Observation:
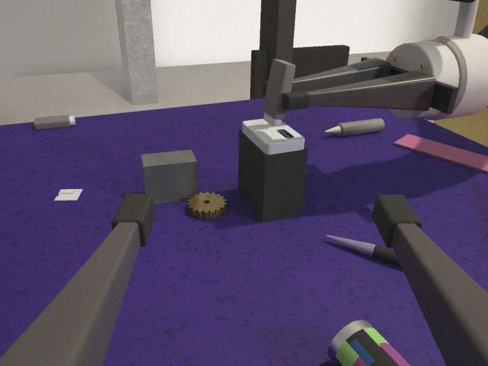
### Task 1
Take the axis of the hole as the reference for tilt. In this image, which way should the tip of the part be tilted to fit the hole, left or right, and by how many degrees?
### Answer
Right, 9 degrees
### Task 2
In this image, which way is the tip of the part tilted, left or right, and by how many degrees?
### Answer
Left, 9 degrees
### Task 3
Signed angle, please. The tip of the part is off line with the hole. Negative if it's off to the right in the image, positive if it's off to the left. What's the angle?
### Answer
9°
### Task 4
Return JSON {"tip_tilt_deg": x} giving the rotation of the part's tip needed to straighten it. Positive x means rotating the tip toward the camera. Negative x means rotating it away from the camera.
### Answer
{"tip_tilt_deg": -6}
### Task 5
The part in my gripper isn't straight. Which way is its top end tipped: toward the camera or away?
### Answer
Away from the camera.
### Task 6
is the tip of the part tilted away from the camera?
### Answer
no
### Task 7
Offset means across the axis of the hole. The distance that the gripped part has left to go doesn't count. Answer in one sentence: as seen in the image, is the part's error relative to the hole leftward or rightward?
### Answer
Its error is leftward.
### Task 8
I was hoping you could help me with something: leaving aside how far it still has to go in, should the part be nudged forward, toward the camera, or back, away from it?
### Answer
back
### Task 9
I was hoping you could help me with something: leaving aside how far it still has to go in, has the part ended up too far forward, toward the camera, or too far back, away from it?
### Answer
forward
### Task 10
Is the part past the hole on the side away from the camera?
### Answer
No
